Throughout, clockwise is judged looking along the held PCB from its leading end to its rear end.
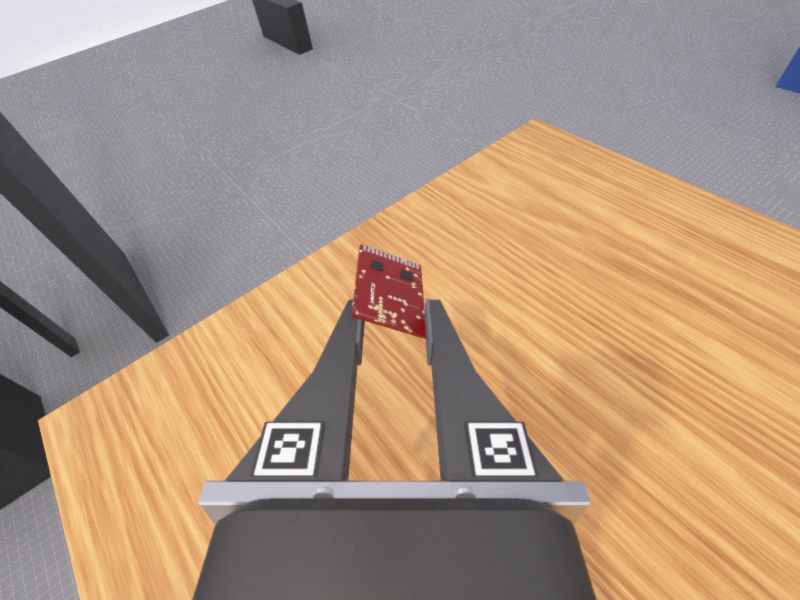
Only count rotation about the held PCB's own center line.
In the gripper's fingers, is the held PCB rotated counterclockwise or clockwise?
Counterclockwise

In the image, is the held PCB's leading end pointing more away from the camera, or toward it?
Away
